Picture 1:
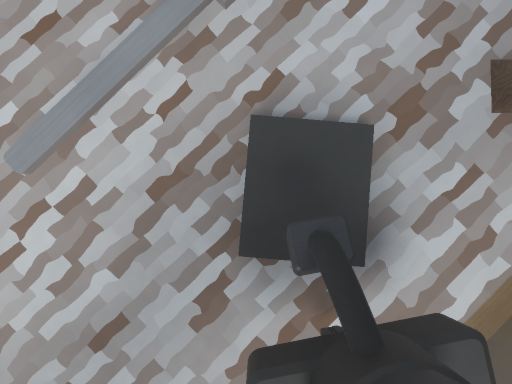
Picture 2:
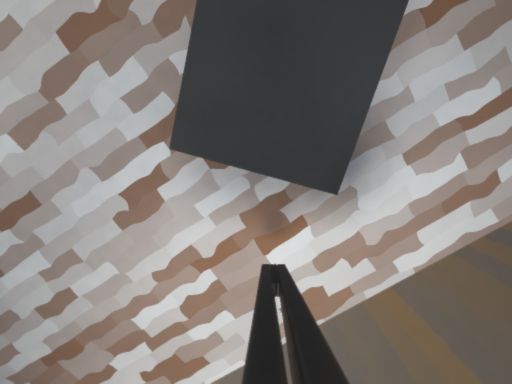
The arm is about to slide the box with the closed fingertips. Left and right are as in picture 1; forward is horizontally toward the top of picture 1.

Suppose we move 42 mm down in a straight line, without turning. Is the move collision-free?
No
